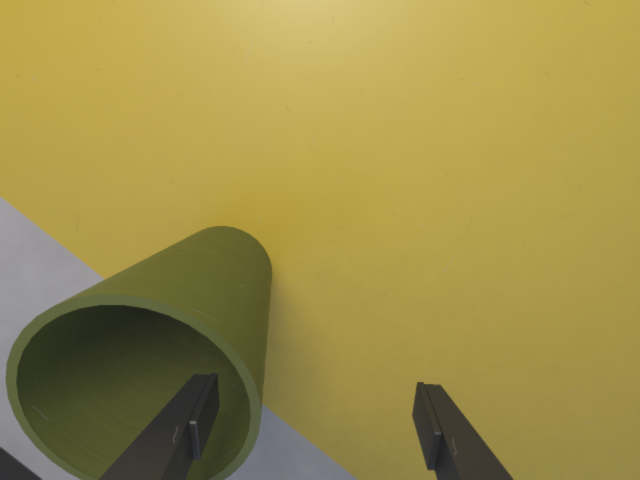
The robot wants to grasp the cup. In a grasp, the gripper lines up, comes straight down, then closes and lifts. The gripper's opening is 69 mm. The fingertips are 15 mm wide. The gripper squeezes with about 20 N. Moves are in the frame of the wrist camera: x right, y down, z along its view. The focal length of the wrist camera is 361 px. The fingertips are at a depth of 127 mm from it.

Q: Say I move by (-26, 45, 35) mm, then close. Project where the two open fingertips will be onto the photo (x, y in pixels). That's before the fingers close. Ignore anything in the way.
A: (182, 458) and (335, 465)

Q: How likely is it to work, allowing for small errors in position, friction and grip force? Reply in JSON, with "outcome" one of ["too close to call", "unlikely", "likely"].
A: {"outcome": "unlikely"}
